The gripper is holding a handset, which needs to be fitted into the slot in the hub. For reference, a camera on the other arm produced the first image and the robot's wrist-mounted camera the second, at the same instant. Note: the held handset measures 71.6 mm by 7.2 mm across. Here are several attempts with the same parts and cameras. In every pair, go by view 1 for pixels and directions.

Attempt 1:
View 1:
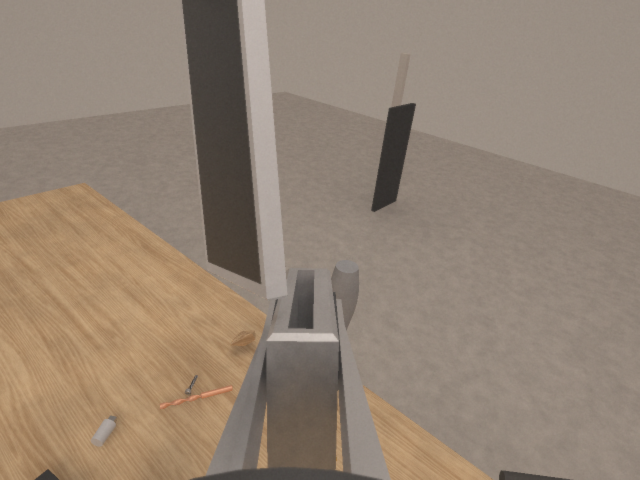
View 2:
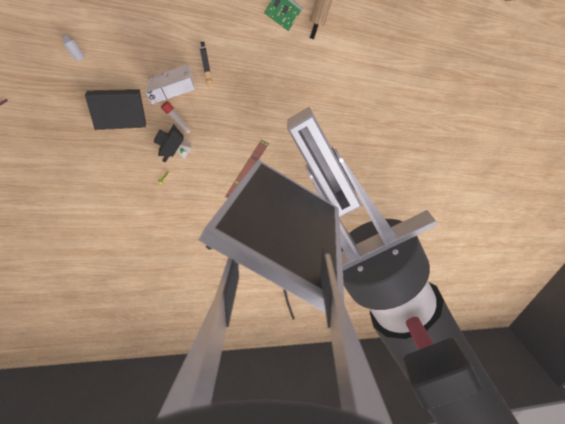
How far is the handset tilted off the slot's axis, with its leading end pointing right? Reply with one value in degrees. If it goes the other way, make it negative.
4.3
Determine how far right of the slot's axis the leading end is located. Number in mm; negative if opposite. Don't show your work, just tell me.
-25.0

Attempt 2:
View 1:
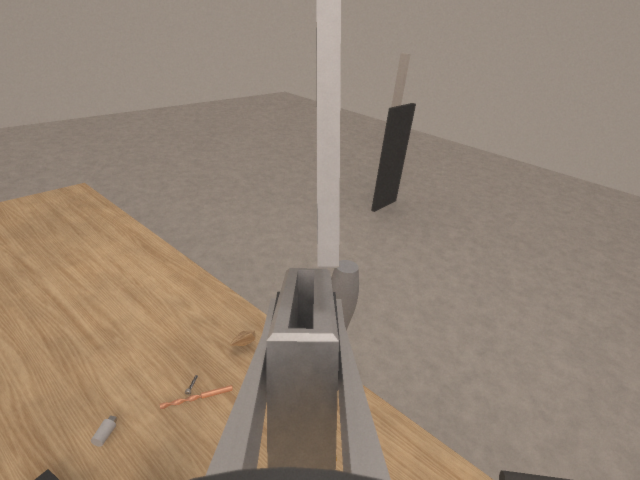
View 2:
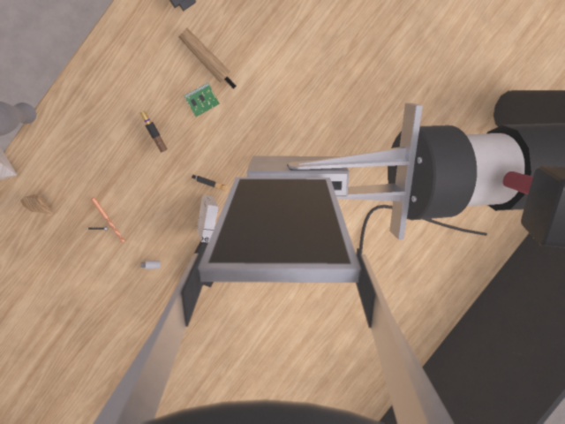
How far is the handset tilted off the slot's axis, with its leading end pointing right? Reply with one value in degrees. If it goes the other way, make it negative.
1.0
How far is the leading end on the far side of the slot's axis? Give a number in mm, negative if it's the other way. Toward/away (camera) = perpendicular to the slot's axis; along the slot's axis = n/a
11.7
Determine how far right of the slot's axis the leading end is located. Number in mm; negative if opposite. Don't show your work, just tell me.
8.6
